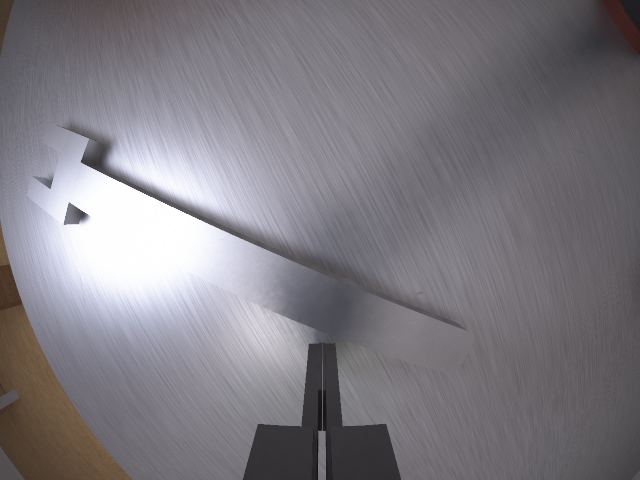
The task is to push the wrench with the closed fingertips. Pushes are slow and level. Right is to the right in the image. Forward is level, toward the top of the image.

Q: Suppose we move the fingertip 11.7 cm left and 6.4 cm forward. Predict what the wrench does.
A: It slides along with almost no turn.
